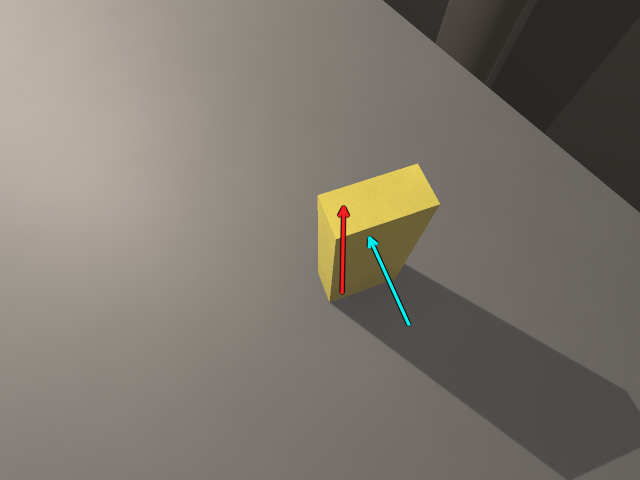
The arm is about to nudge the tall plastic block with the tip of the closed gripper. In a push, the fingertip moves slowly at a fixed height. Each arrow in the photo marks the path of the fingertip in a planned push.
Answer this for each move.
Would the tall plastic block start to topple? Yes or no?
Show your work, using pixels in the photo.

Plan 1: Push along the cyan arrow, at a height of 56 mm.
Center of mass: (365, 246)
Path: (408, 324) to (369, 238)
The push is 56 mm up, and the edge of the base is 9 mm past the center of mass.
Tipping takes table friction over about 0.2, and most tables have more.
Answer: Yes
